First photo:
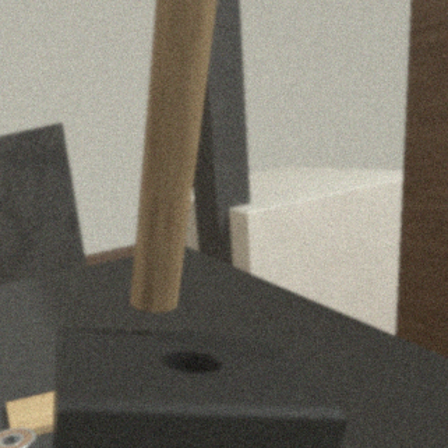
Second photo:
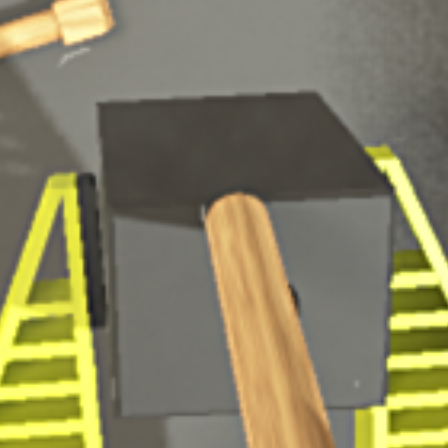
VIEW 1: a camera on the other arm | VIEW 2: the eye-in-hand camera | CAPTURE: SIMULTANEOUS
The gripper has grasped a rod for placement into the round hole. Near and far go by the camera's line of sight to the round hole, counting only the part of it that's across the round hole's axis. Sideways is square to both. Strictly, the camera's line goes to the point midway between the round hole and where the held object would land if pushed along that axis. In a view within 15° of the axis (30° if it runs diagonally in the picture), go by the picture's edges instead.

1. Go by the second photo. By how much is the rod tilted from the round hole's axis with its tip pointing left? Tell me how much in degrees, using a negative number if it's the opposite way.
-3
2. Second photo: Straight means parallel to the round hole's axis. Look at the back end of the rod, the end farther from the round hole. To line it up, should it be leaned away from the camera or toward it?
Toward it
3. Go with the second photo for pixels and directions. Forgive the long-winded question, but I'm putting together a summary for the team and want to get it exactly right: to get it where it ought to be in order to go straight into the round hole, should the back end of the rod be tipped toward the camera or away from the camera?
Toward
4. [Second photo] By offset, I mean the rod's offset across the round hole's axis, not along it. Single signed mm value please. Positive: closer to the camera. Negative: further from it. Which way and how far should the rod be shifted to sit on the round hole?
-10.4
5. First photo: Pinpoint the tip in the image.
x=153, y=302
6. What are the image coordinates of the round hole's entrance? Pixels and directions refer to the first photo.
x=191, y=362
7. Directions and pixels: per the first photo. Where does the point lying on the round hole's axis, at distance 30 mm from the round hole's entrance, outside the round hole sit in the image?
x=235, y=41
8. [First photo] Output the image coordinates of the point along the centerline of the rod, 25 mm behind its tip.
x=178, y=67
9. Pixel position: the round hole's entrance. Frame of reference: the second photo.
x=265, y=308
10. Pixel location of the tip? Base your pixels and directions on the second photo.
x=237, y=222
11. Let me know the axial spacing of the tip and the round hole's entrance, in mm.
3.7 mm
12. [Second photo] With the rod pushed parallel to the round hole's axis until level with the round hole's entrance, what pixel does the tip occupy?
x=232, y=210
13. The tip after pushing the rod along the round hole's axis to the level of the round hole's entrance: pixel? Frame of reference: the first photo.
x=150, y=332
